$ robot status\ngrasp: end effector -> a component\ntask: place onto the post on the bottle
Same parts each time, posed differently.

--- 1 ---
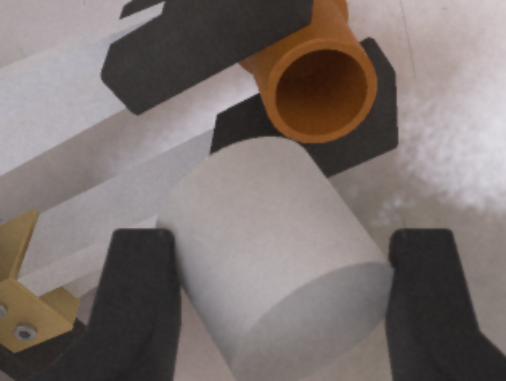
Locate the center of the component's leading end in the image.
(234, 202)

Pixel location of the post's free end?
(321, 93)

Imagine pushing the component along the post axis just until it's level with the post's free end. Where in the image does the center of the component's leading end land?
(209, 110)

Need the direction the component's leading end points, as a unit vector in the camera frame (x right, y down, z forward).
[-0.48, -0.72, 0.49]

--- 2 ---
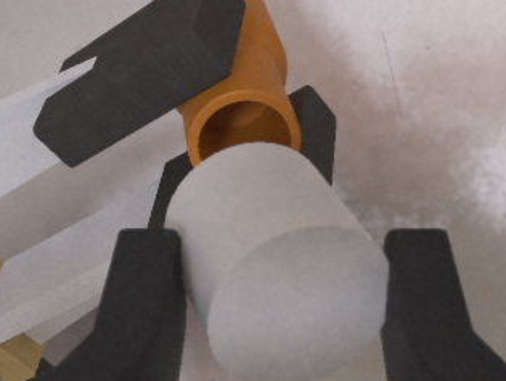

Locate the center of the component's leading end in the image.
(247, 218)

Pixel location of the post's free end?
(244, 144)

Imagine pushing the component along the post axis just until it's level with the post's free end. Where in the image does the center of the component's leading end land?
(228, 140)

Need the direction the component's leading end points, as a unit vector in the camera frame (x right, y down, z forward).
[-0.33, -0.53, 0.78]

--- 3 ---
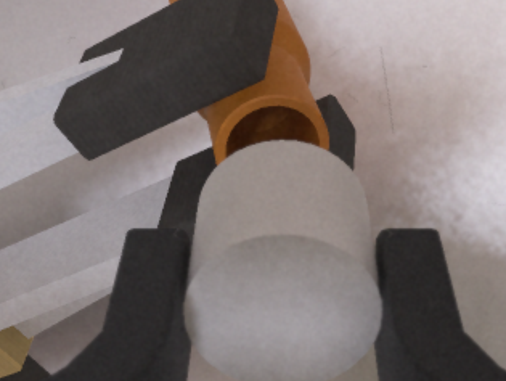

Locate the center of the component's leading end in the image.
(282, 214)

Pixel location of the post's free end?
(272, 149)

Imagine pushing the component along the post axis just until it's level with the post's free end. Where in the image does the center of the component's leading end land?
(260, 144)

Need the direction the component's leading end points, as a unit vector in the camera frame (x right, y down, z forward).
[0.00, -0.59, 0.81]

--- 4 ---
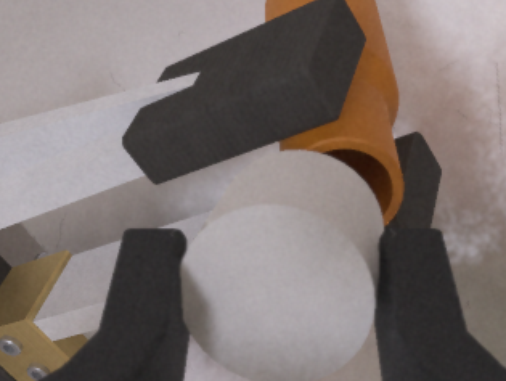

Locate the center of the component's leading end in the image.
(300, 230)

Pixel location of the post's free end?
(341, 193)

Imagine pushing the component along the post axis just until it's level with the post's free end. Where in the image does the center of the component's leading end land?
(298, 194)

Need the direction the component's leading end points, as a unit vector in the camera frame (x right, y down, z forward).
[0.15, -0.39, 0.91]

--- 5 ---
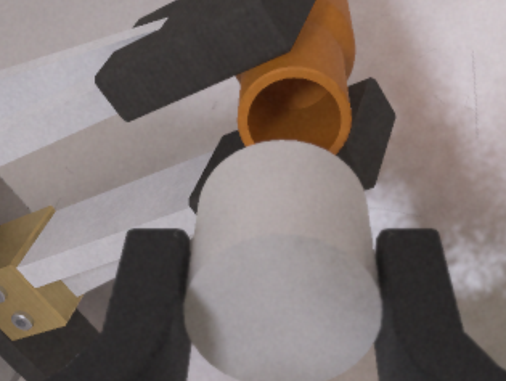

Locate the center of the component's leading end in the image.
(282, 214)

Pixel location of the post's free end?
(294, 121)

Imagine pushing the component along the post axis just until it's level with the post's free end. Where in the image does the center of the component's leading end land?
(282, 131)

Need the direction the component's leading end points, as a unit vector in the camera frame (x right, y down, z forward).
[0.00, -0.59, 0.81]
